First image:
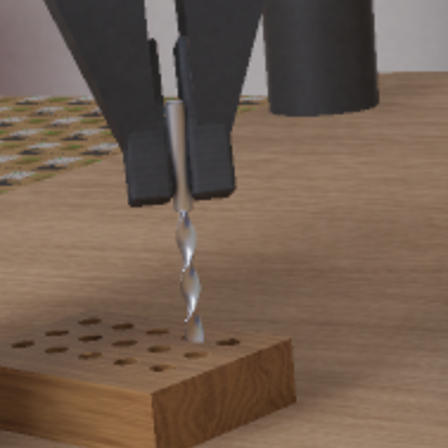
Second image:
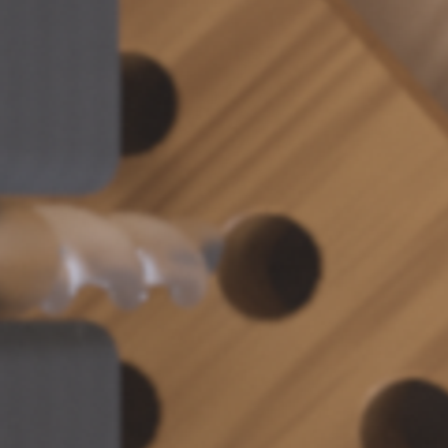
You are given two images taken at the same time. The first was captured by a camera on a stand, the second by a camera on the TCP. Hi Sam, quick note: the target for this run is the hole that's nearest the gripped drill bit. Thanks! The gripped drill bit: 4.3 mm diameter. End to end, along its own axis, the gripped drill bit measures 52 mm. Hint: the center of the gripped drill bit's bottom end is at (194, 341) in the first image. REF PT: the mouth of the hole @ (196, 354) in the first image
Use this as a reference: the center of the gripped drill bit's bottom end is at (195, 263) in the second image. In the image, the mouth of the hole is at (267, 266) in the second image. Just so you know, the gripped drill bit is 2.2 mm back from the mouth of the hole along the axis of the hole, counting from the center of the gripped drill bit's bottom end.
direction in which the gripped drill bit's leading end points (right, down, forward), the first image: [0.08, 0.97, 0.25]
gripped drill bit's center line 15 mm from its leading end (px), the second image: (111, 261)
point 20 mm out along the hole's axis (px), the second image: (164, 264)
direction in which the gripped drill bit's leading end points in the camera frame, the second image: [0.17, 0.00, 0.98]
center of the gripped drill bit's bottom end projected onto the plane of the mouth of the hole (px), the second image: (206, 263)
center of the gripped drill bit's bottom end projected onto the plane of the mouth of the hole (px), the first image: (195, 351)

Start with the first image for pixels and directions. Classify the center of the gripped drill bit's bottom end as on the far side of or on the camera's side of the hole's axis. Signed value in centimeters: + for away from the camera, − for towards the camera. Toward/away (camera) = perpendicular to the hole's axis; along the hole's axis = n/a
+0.30

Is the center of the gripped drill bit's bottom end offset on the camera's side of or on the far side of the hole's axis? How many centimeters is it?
0.30 cm to the far side

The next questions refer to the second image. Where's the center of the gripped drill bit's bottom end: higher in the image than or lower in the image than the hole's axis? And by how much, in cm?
0.02 cm higher

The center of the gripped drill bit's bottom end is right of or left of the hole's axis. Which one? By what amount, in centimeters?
0.30 cm left

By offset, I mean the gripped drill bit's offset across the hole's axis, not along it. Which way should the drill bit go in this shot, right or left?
It should go right.
